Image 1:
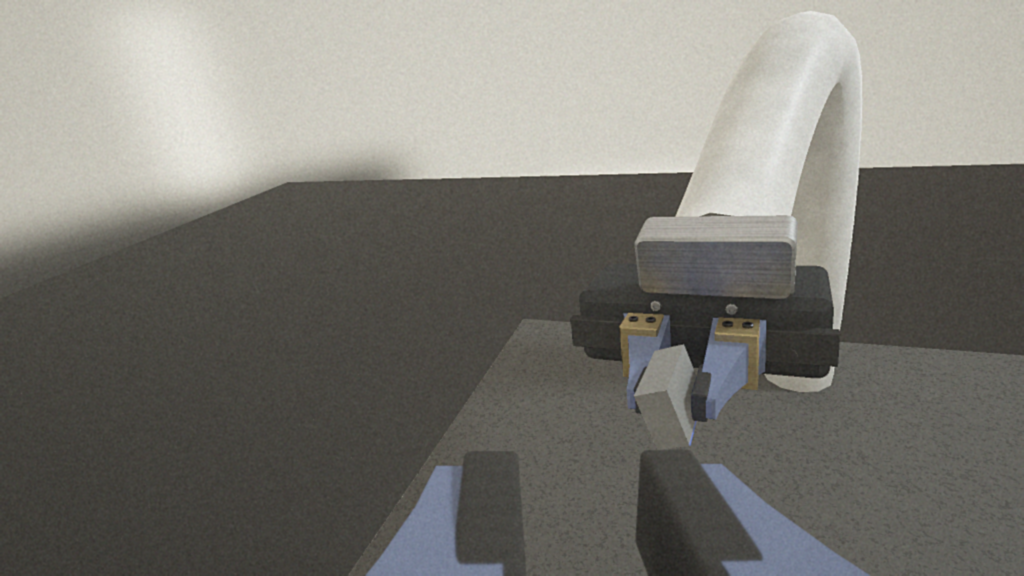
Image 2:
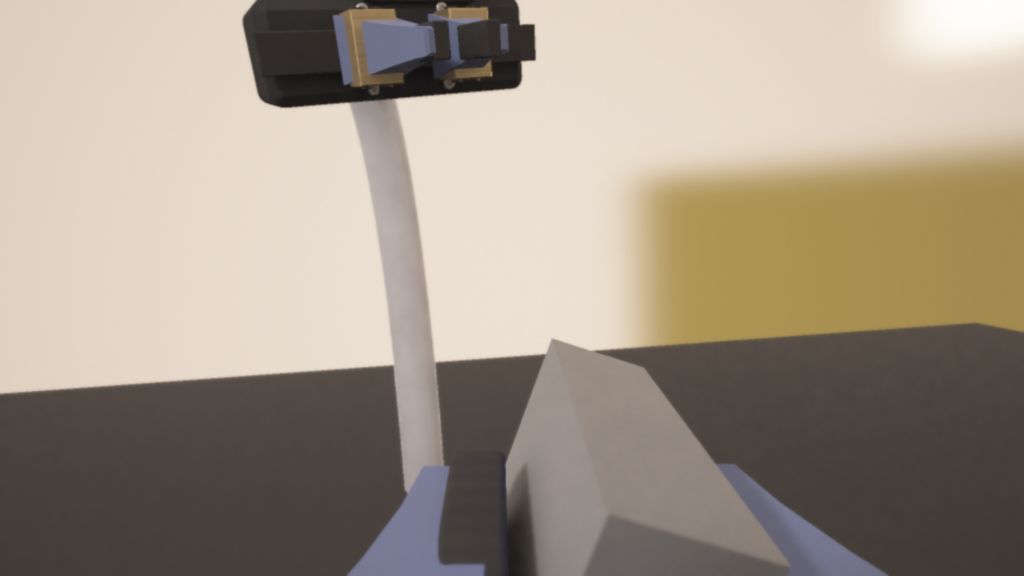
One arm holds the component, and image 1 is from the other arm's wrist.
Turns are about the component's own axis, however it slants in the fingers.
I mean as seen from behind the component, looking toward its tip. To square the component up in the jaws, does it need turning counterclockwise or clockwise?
Counterclockwise
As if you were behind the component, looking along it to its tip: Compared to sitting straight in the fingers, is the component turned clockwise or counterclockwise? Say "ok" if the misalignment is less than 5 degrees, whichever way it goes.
Clockwise
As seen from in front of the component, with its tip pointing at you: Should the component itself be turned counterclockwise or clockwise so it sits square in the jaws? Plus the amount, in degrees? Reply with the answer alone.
Clockwise, 18.4 degrees
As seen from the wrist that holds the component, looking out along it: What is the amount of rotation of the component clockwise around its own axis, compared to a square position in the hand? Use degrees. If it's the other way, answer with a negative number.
18.4
